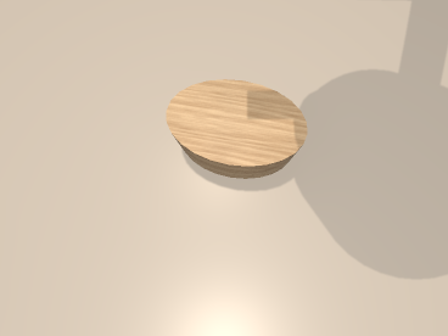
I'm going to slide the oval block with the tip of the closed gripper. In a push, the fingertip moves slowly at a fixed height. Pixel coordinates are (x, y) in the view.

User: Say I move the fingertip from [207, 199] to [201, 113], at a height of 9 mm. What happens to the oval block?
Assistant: It slides, and turns clockwise by about 55° (seen from above).
